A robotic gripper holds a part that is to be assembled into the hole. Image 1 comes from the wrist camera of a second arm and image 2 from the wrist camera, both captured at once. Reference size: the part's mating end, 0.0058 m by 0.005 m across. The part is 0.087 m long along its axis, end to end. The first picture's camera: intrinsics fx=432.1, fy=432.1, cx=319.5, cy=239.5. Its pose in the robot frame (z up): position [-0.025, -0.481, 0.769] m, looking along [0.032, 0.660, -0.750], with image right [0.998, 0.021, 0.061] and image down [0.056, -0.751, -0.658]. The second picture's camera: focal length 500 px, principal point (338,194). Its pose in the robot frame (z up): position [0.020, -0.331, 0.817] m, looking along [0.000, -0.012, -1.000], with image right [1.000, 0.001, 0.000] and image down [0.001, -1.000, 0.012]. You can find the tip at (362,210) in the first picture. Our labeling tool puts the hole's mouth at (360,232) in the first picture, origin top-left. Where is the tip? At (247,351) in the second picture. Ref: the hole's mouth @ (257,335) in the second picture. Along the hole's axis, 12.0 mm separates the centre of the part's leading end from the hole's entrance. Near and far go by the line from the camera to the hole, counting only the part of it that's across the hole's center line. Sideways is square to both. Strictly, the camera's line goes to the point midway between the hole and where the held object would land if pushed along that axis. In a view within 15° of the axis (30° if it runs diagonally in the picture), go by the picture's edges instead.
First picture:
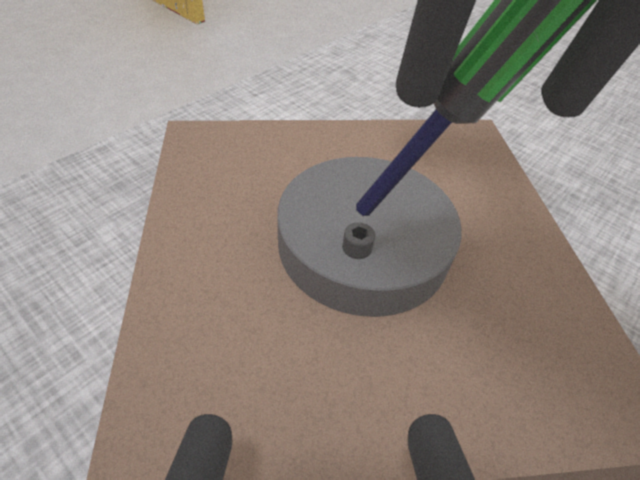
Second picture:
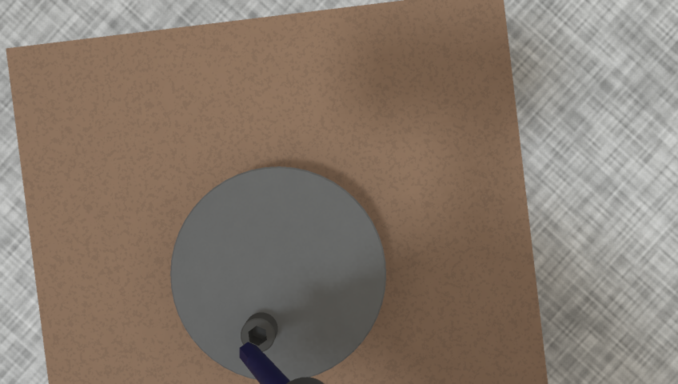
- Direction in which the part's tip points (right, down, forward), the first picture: [-0.47, 0.58, 0.67]
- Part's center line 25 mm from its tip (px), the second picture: (273,380)
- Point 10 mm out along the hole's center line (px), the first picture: (363,212)
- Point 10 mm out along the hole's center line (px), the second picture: (252,345)
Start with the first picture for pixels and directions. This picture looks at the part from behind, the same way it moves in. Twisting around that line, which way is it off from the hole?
Clockwise.
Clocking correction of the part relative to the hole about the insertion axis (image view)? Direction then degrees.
CCW 7 deg
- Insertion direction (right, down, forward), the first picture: [-0.06, 0.66, 0.75]
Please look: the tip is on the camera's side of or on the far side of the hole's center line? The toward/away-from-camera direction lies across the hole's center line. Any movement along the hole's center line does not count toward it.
Camera's side
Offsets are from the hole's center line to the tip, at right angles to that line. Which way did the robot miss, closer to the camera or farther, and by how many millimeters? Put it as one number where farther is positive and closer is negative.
-1 mm
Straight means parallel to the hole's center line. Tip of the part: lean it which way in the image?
Right
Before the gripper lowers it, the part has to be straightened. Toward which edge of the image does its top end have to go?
Left
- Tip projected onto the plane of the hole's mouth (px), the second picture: (254,339)
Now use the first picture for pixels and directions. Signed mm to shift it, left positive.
-1 mm
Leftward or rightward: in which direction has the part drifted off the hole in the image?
Leftward
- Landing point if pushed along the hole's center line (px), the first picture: (357,234)
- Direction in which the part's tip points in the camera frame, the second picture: [-0.42, -0.01, 0.91]
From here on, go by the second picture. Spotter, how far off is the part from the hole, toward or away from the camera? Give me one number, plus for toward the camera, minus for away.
-1 mm
